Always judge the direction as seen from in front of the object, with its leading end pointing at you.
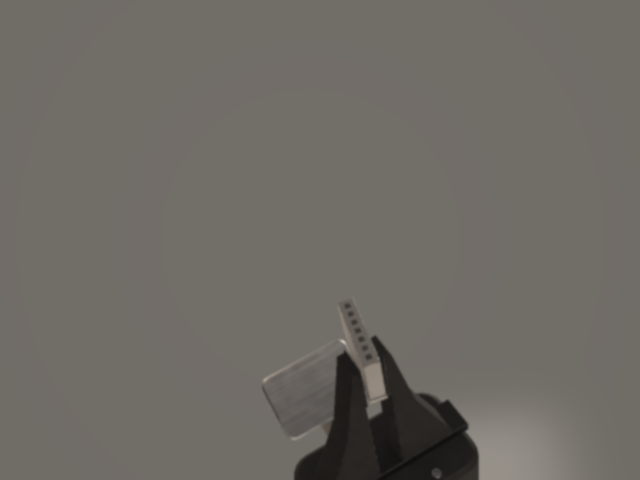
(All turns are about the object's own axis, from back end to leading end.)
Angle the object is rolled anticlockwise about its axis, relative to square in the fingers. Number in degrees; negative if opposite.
-12
